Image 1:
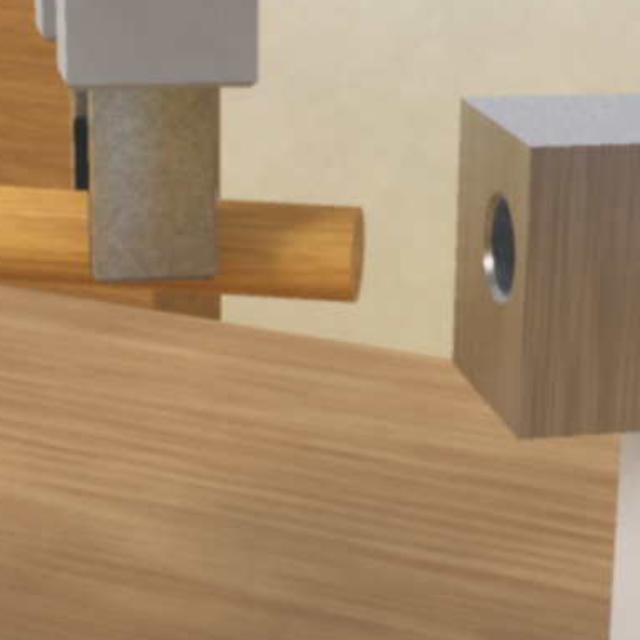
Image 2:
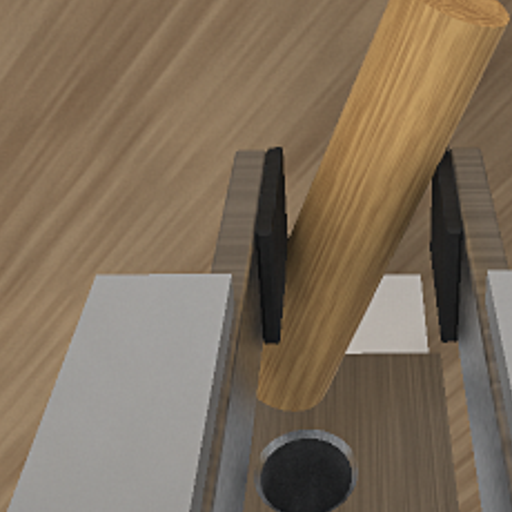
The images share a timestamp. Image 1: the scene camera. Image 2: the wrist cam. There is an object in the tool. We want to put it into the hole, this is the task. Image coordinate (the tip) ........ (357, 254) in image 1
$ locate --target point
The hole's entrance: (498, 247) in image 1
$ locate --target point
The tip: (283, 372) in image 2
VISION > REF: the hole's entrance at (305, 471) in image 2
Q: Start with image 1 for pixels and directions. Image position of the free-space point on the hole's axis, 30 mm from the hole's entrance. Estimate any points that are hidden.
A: (315, 255)
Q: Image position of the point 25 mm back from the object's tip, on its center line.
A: (201, 245)
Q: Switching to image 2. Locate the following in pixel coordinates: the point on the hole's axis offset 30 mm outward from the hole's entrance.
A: (299, 340)
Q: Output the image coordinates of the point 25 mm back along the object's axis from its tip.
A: (336, 256)
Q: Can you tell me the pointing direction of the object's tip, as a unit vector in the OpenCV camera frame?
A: [-0.35, 0.83, 0.43]
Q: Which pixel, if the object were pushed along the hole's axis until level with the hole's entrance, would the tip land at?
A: (289, 474)
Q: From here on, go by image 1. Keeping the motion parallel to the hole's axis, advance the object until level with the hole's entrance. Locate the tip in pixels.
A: (503, 249)
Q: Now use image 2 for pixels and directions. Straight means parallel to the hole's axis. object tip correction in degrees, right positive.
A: 21
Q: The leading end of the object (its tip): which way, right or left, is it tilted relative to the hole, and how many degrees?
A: Left, 21°
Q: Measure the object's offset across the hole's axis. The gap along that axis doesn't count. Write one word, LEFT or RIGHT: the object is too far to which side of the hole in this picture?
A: LEFT
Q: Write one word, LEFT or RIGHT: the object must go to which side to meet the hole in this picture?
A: RIGHT
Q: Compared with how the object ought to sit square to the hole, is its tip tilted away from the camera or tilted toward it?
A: Away from the camera
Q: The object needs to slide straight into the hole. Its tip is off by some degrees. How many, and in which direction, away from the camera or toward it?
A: 3 degrees, away from the camera.
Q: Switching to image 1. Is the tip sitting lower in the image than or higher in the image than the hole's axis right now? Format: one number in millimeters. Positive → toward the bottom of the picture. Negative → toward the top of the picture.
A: 0.2
